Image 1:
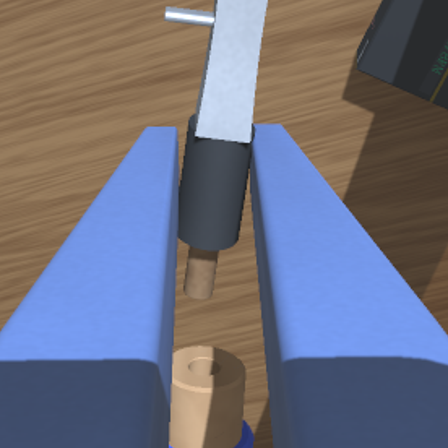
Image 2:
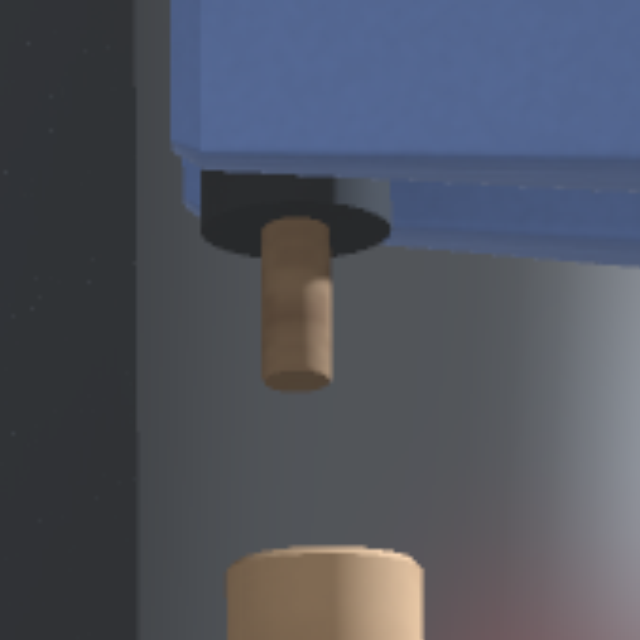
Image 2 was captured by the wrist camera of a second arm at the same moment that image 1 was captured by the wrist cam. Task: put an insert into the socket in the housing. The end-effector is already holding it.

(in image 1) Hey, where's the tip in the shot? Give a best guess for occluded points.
(197, 292)

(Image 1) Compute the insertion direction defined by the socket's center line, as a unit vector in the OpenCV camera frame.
[-0.04, 0.95, 0.31]

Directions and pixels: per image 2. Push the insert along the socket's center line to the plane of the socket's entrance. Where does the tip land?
(297, 559)

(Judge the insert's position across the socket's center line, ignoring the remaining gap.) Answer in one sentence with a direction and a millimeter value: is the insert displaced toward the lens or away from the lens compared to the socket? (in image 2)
It is displaced 1 mm toward the lens.

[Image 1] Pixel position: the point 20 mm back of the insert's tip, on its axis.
(220, 135)

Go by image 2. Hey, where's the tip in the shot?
(296, 381)

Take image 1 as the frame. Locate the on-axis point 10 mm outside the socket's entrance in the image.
(208, 291)

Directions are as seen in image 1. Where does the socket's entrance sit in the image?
(204, 366)

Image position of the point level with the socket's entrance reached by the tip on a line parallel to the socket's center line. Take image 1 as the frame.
(194, 359)

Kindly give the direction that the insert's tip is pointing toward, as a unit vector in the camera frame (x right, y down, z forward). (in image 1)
[-0.12, 0.94, 0.31]

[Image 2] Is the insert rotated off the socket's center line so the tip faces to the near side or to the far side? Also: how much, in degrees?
5° to the near side

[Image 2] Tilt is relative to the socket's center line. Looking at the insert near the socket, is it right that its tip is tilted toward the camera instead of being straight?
Yes

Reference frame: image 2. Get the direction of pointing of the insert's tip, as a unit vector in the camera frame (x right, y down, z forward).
[0.00, 0.99, -0.12]

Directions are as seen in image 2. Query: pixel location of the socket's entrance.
(324, 564)

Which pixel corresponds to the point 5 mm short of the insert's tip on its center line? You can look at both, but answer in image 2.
(296, 287)
